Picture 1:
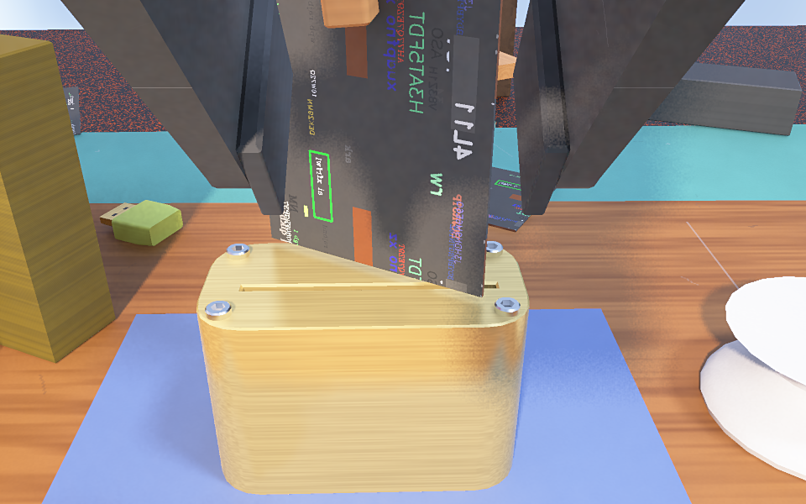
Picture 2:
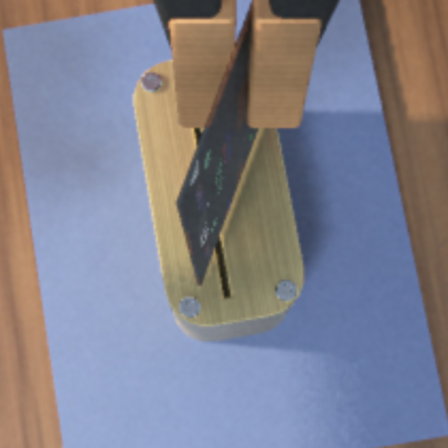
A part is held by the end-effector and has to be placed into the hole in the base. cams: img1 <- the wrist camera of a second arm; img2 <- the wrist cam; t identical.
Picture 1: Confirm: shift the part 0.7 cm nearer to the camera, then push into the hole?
No. Twist the part 30° anticlockwise, as seen from its tail end. Then make that move, and slide it straight in.

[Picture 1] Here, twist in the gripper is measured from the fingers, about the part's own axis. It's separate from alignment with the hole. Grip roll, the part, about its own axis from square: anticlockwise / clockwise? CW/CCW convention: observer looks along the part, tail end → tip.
Clockwise
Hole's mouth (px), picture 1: (369, 286)
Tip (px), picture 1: (370, 265)
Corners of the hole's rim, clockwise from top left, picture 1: (245, 285), (493, 282), (494, 287), (243, 290)
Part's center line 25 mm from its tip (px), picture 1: (367, 162)
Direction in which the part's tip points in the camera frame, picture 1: [0.00, 0.86, 0.51]
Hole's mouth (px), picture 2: (208, 191)
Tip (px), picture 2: (236, 186)
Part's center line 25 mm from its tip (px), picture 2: (236, 157)
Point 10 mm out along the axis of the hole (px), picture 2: (208, 180)
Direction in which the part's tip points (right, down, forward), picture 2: [0.05, 0.16, 0.99]
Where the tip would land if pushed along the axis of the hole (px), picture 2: (236, 187)
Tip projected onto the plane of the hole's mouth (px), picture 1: (370, 269)
